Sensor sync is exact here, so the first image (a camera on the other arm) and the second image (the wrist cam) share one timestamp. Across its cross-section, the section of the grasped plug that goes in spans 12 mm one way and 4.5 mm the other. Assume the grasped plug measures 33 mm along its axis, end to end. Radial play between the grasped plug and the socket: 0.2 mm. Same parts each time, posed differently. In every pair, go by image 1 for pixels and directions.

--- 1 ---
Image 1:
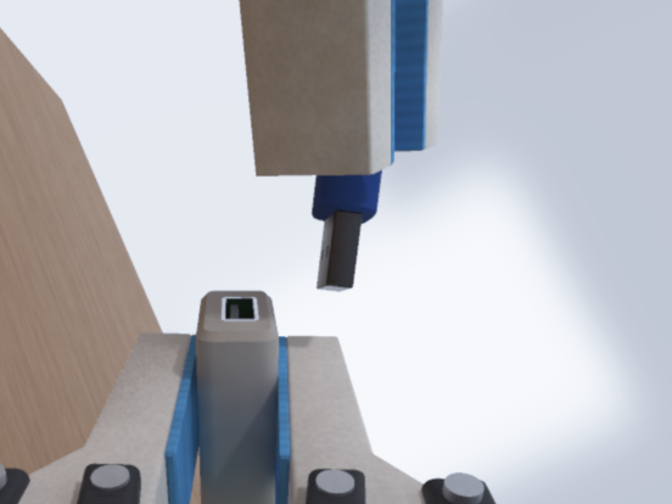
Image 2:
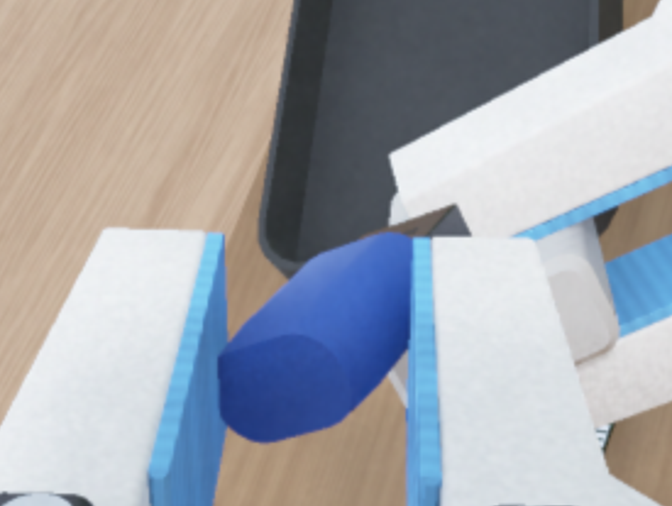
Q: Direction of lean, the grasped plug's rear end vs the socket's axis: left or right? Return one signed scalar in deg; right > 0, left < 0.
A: 5
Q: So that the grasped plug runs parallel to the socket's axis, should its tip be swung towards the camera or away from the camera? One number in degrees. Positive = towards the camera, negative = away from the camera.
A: -19
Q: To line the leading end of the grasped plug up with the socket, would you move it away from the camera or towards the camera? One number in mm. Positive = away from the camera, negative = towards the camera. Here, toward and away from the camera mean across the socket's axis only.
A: -2.8
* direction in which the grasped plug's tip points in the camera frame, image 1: [-0.11, 0.99, 0.09]
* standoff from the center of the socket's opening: 2.9 mm

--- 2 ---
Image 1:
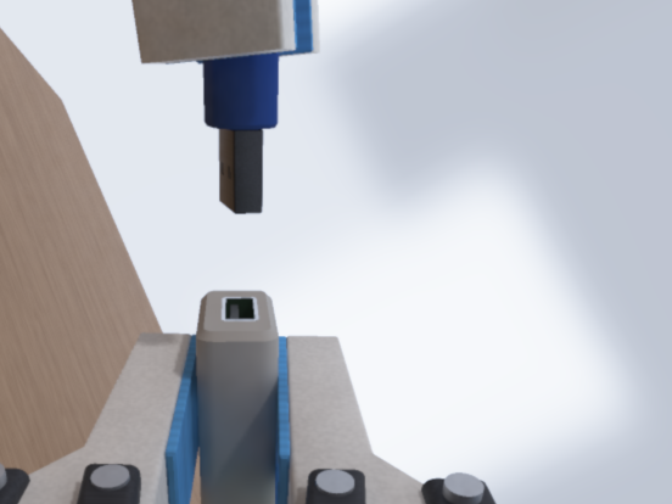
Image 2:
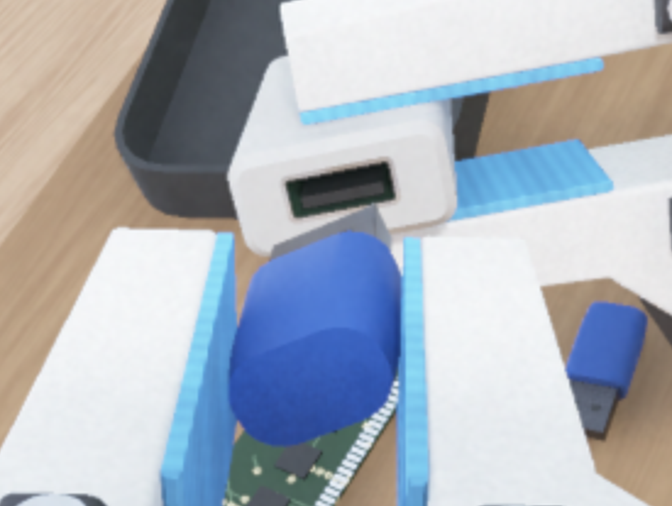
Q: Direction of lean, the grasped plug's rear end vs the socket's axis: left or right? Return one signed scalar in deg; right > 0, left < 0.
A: 0
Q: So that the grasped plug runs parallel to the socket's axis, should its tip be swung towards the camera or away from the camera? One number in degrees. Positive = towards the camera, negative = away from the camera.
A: 0
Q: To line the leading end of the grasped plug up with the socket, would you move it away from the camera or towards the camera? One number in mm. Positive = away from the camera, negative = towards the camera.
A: 0.0
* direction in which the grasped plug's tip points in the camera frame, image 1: [0.00, 0.91, 0.41]
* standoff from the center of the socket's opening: 16.6 mm

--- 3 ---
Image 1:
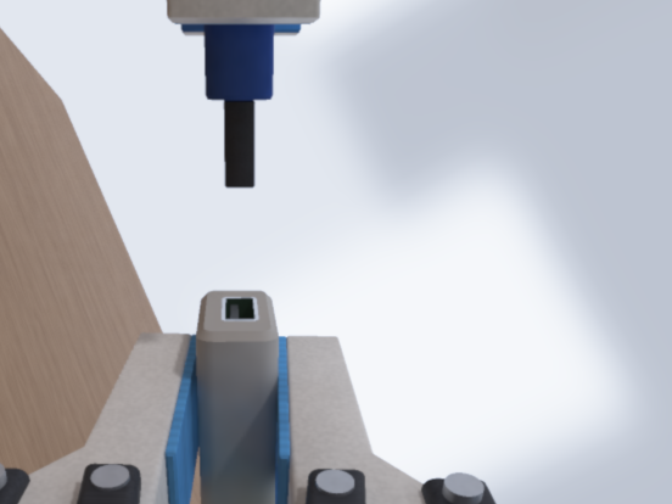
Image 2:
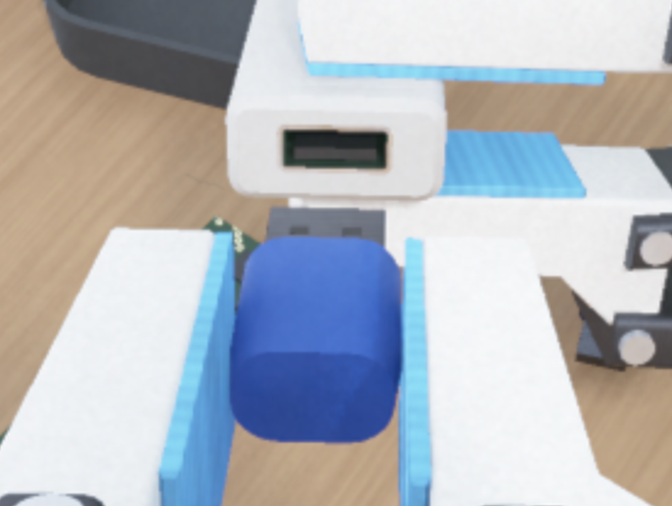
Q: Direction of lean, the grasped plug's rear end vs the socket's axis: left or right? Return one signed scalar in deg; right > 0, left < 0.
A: 0
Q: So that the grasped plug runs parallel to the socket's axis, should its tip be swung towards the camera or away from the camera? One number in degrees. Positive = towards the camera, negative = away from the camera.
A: 0
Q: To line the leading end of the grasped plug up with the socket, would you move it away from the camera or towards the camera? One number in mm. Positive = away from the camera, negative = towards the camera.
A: 0.0
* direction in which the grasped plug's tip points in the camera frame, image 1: [0.00, 0.91, 0.41]
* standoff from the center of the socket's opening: 20.4 mm

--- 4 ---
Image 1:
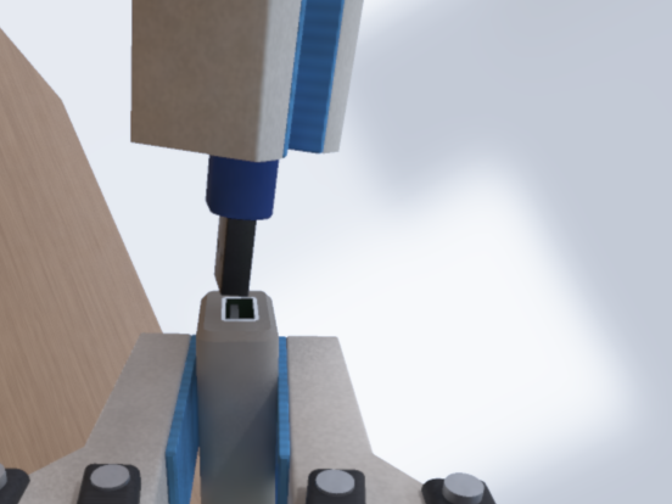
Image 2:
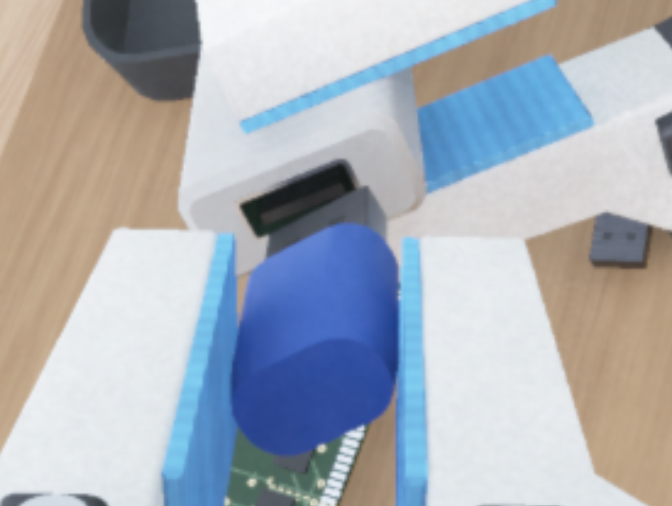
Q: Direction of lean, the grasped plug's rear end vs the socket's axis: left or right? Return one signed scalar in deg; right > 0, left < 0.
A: 6
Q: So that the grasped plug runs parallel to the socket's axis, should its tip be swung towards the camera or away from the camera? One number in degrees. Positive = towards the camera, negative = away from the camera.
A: 0
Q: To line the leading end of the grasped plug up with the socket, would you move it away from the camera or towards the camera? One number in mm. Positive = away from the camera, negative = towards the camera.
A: 2.6
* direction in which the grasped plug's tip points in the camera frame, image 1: [-0.10, 0.91, 0.40]
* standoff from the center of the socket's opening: 4.6 mm

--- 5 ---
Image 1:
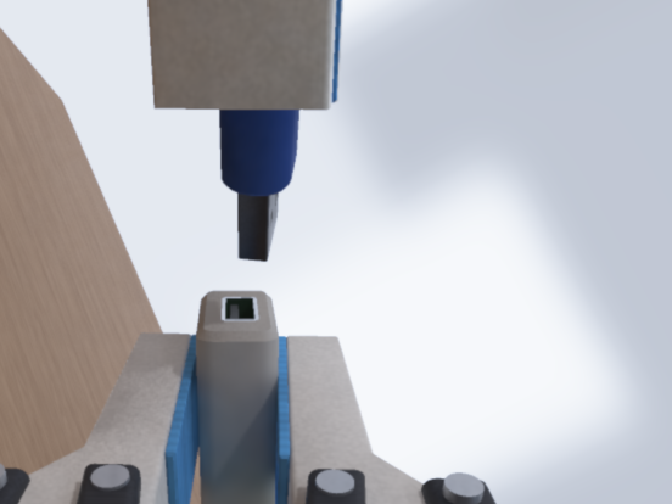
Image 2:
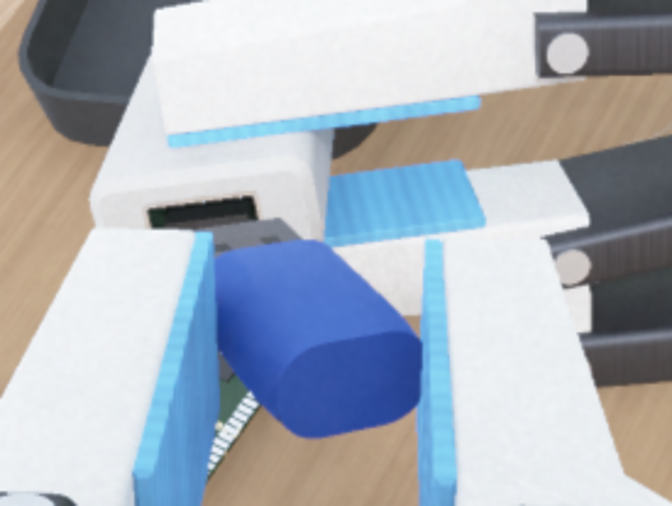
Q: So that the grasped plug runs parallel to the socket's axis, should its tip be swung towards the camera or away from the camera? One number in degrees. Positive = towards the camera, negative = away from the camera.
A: 25
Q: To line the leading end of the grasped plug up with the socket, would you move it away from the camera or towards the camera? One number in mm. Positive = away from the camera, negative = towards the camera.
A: 4.5
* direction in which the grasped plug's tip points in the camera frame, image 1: [0.00, 0.65, 0.76]
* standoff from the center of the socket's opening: 12.8 mm

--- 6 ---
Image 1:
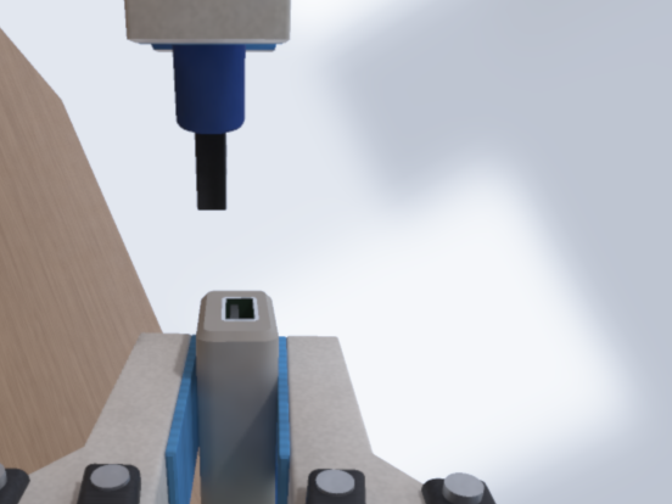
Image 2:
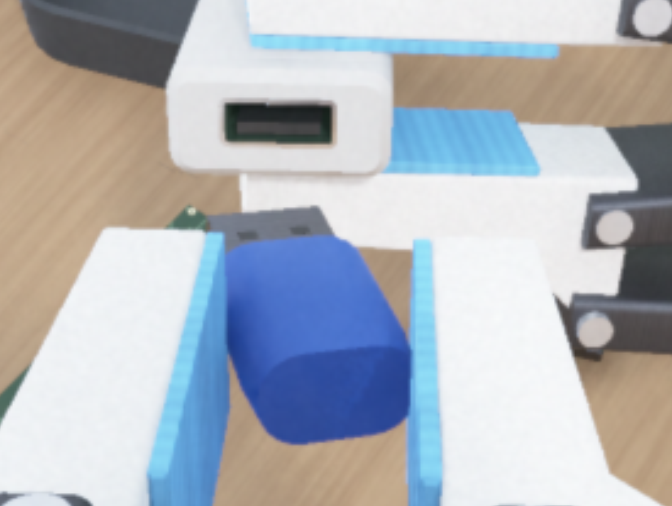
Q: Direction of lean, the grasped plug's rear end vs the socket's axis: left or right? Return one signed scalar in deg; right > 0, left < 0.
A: 0
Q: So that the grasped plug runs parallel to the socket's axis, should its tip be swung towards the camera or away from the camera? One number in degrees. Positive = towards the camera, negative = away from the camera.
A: 16
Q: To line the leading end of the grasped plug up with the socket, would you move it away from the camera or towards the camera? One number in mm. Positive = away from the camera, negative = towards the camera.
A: -0.3
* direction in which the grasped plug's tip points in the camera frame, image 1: [-0.01, 0.77, 0.64]
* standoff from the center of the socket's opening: 18.5 mm
